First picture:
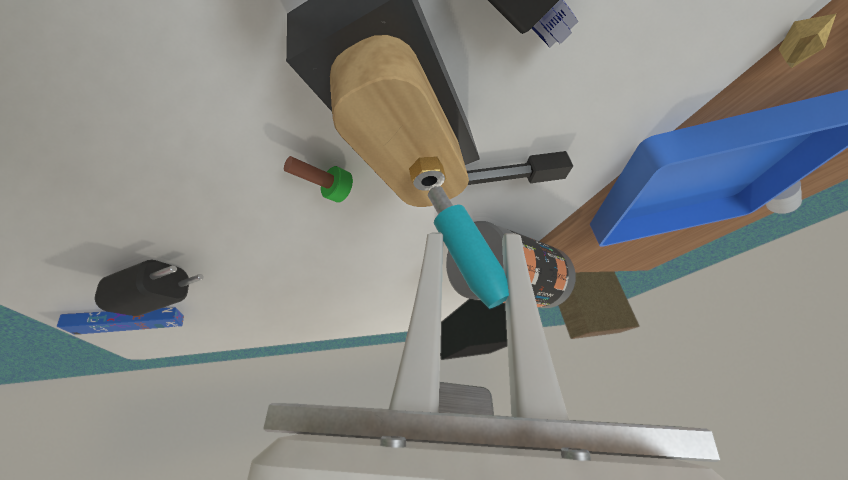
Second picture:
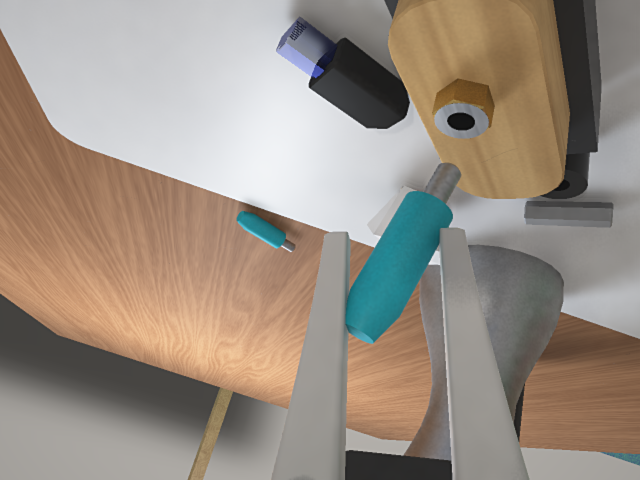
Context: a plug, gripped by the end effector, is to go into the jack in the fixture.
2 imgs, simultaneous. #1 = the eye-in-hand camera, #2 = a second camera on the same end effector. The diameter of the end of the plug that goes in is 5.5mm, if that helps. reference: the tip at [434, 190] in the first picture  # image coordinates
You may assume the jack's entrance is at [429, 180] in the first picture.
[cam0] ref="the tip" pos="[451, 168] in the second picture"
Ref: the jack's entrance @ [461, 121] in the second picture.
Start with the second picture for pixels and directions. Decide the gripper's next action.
Tilt the plug's back end 15.2° right, pivoting on its tip. Shift the plug 5.7 mm toward the camera. Then push it straight in.
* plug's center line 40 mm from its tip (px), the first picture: [496, 296]
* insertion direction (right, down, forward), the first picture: [-0.17, -0.88, 0.45]
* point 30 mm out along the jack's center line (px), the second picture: [436, 245]
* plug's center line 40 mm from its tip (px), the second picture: [361, 325]
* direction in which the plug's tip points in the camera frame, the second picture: [0.51, -0.80, 0.32]
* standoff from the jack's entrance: 8.3 mm
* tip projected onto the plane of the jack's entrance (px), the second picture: [457, 138]
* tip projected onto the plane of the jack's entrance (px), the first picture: [429, 170]
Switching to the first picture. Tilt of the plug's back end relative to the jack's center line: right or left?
right
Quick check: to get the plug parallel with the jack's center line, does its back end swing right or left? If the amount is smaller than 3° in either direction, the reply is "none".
left
